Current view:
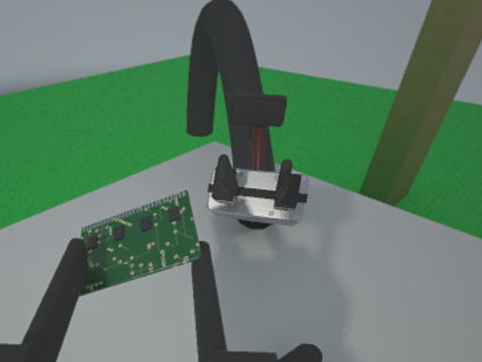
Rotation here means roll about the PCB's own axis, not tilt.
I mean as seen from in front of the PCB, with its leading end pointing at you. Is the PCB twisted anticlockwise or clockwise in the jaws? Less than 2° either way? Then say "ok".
Clockwise

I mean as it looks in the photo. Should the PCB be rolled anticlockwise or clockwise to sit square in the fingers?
Clockwise

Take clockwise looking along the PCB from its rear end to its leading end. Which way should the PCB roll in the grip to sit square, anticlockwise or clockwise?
Clockwise

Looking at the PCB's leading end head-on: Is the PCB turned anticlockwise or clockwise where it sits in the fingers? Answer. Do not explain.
Clockwise
